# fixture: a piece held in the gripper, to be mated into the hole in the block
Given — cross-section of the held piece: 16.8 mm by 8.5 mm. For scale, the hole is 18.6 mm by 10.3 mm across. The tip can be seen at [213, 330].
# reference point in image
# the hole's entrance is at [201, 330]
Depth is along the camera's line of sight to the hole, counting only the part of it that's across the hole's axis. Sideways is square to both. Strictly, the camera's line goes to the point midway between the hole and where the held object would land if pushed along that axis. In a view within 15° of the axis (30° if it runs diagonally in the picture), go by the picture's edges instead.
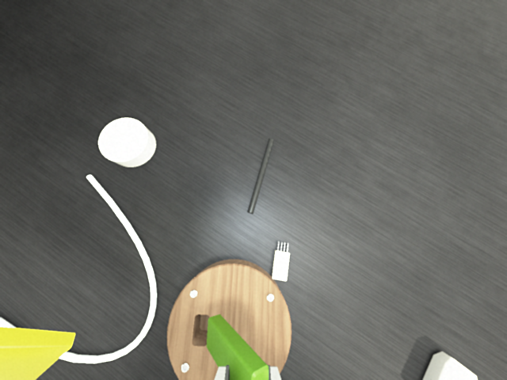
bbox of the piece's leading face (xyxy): [207, 314, 219, 346]
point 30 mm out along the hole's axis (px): [184, 364]
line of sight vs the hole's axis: 29°
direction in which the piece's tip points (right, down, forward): [-0.57, 0.13, 0.81]
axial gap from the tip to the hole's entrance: 12.1 mm
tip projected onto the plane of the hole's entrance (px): [217, 319]
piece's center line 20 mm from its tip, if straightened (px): [205, 352]

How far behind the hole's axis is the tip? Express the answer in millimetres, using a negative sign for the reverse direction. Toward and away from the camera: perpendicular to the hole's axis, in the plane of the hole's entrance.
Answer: -9.5

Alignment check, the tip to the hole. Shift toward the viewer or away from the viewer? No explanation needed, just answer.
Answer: away

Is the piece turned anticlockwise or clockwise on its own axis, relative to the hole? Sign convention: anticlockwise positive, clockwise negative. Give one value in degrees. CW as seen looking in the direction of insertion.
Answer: 2

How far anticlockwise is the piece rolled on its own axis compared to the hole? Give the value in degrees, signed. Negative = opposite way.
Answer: 2

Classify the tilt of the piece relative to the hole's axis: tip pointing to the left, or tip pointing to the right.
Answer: left

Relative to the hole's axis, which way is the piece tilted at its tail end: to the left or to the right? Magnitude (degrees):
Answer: 32° right
